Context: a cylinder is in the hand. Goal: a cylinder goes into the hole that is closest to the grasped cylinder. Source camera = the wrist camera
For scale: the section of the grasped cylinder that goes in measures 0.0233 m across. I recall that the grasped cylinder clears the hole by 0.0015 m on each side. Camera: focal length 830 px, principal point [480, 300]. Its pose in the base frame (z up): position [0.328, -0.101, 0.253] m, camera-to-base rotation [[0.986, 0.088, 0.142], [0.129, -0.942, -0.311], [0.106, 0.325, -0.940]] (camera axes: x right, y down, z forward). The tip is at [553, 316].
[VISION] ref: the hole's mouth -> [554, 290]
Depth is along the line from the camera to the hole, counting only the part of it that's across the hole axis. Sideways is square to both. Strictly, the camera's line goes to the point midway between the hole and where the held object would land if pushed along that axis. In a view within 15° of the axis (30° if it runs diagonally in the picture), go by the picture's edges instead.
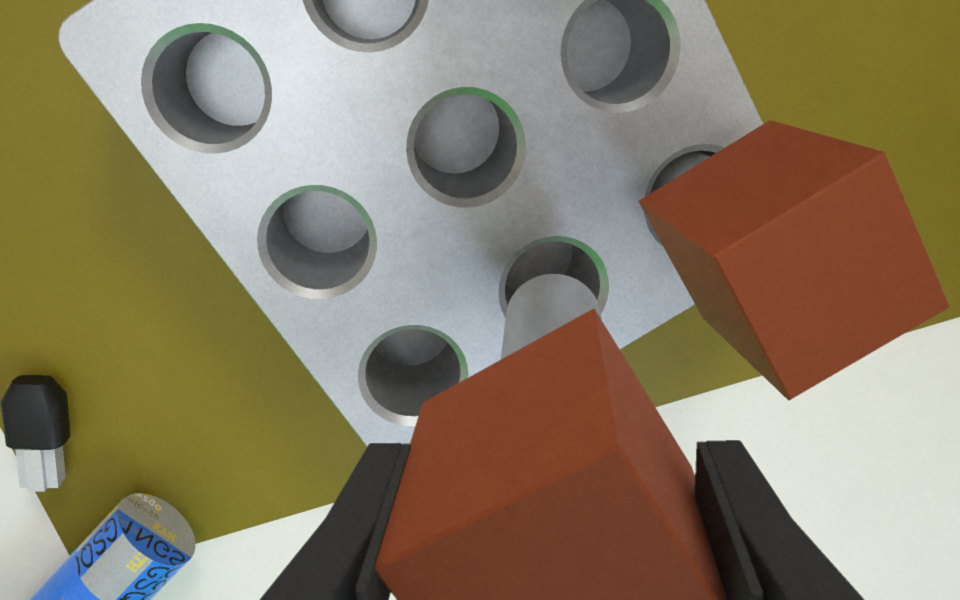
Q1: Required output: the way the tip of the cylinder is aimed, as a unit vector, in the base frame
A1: [0.18, 0.02, -0.98]

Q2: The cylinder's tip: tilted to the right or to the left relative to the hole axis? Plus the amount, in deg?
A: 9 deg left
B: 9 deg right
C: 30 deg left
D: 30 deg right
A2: B

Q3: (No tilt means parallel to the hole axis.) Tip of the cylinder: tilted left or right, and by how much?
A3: Right by 9°

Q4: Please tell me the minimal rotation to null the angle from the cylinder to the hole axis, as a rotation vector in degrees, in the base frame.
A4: [-1, 10, 0]

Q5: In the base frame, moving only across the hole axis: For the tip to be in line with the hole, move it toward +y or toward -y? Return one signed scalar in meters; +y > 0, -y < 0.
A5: +0.0009

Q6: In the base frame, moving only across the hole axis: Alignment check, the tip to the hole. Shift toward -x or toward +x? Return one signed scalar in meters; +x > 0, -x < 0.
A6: +0.0038

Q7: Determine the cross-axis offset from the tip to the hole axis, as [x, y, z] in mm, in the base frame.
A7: [3.8, 0.9, 0.0]

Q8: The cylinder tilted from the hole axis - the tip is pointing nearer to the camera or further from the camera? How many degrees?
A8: Further, 5 deg

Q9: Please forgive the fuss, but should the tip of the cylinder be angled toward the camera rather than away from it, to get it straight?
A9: Yes

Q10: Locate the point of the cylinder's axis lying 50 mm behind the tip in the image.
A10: [556, 405]

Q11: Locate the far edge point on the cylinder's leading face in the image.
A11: [571, 348]

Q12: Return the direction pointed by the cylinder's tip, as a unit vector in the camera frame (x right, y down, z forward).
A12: [0.07, -0.32, 0.94]

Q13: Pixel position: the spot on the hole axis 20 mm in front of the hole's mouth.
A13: [569, 315]

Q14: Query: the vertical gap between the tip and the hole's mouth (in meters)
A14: 0.0188 m

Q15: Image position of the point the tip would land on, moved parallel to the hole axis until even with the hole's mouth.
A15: [539, 292]

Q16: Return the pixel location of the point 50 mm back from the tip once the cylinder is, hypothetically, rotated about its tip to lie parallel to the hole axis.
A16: [602, 405]
